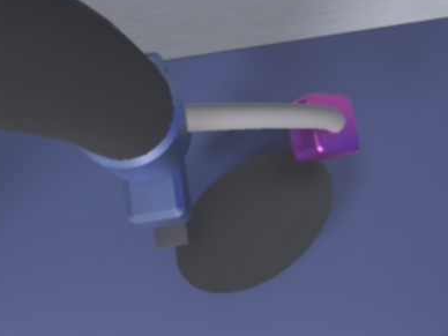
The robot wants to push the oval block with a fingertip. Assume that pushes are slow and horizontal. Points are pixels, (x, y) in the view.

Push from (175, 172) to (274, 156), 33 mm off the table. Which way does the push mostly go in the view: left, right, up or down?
right

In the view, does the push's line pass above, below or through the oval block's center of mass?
Above it

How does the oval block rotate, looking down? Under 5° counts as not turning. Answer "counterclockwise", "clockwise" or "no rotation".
clockwise
